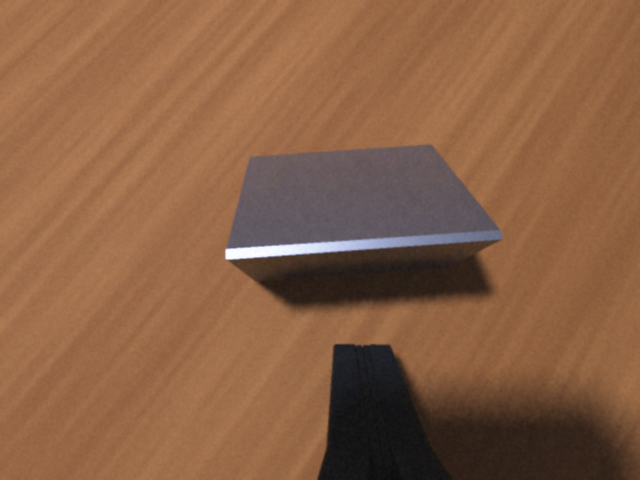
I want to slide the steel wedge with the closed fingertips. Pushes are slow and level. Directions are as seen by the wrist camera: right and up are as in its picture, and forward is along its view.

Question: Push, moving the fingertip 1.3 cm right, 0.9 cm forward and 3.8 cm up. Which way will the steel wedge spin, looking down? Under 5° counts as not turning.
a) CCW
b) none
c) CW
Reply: a
